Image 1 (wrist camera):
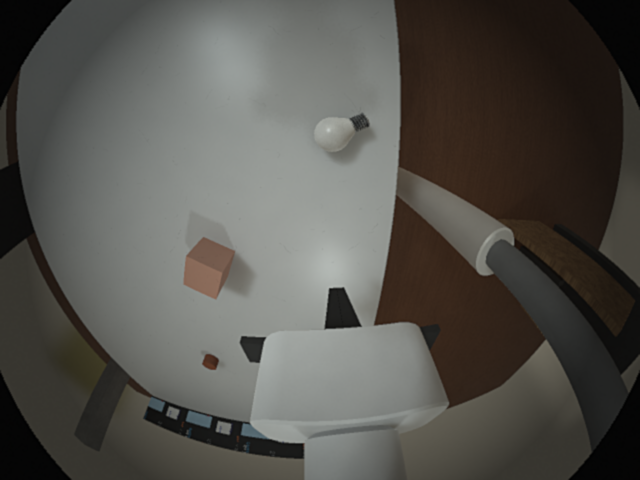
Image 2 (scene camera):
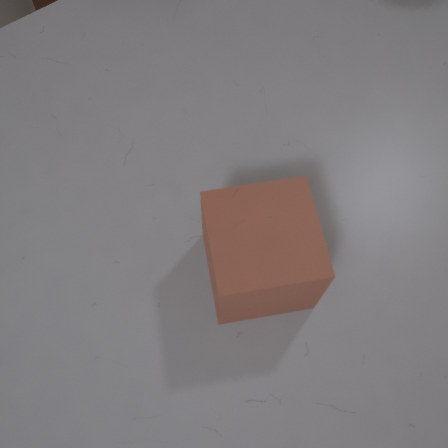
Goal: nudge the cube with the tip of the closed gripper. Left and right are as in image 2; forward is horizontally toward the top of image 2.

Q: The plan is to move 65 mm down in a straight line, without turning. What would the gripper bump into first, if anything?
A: Nothing
